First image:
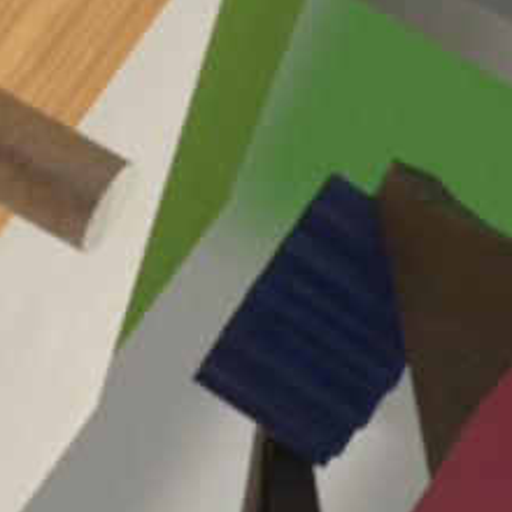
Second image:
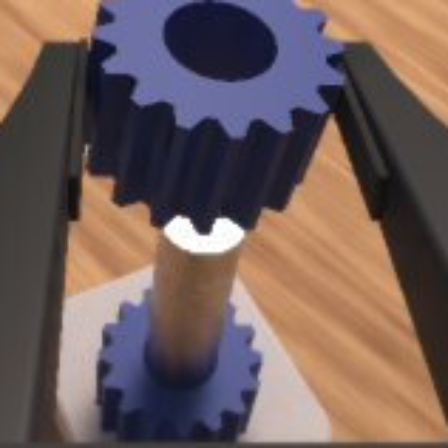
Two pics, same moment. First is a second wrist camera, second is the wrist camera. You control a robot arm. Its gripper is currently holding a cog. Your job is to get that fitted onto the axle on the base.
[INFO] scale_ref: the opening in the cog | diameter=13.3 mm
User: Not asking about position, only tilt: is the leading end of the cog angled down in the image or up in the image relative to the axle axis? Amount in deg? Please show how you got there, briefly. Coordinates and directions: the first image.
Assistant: Leading end at (262, 277)
10 mm back along its center line: (333, 325)
If it were straight, that would be at (336, 319)
The difference has a component of 6.9 px down in the image
At about 8.59 px/mm, that's 6.9 / 8.59 = 0.8 mm
Its rear end leans asin(0.8 / 10) = 5° that way, so its leading end points up in the image
Answer: up, 5°
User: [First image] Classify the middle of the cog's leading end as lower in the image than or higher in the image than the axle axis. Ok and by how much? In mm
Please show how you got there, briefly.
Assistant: Leading end at (262, 277), axle at (110, 209)
Gap along the axis ≈ 20.7 mm
Pushed straight on, it lands at (110, 190)
Its miss has a component of 16.5 px up in the image
Scale that way ≈ 8.34 px/mm
Offset = 16.5 / 8.34 = 2.0 mm
Answer: higher, 2.0 mm
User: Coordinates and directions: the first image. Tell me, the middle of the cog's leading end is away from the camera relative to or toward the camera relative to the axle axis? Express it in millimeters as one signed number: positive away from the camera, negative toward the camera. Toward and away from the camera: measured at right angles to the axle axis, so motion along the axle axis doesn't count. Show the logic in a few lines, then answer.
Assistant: The first image: leading end at (262, 277), axle at (110, 209)
The second image: leading end at (192, 141), axle at (203, 216)
Let g be the gap along the axis, d the offset away from the first image's camera, and s the offset downward in the first image
s ≈ -2.0 mm
In the first image it looks 19.0 mm out along the axis: 0.97 g + 0.23 d = 19.0
In the second image it looks 9.1 mm out along the axis: 0.6 g + 0.78 d - 0.19 s = 9.1
Solving: g = 20.7 mm, d = -4.8 mm
Answer: -4.8
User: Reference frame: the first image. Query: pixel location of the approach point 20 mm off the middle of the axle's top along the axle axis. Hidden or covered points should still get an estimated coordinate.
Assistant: (251, 290)
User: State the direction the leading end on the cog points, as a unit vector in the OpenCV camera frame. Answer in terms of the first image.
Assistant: [-0.83, -0.56, 0.00]
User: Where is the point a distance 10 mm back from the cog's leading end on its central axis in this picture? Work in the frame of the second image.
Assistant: (206, 88)
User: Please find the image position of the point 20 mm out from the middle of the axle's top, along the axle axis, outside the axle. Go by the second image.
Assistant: (218, 125)
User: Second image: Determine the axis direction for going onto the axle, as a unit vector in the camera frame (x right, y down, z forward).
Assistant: [-0.04, 0.68, 0.73]
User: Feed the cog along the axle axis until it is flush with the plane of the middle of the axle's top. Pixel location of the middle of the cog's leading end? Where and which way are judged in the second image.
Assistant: (179, 235)
